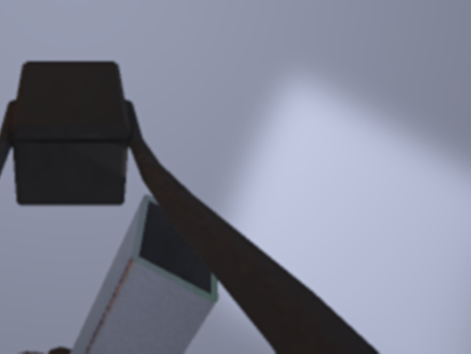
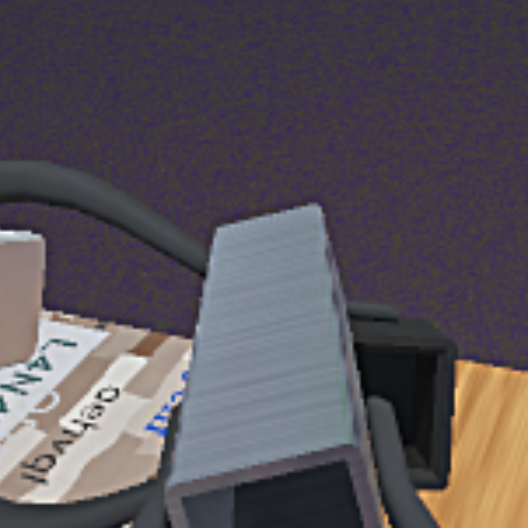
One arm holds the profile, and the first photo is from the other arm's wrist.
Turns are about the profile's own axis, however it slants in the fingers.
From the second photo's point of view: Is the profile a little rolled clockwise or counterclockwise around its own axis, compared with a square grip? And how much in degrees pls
counterclockwise, 13°
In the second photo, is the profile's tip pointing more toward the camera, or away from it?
away
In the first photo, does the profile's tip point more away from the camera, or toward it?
toward
